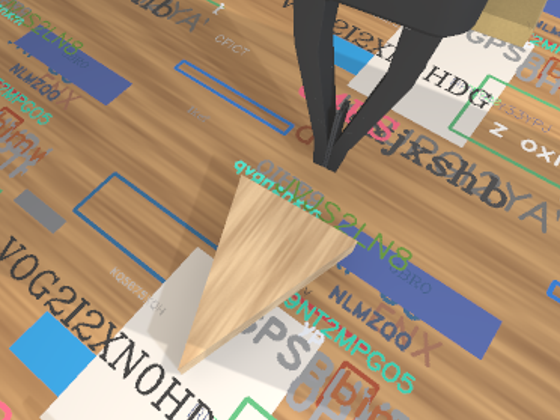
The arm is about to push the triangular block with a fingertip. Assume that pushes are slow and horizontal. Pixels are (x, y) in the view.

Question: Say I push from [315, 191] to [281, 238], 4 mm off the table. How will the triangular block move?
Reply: It slides along with almost no turn.
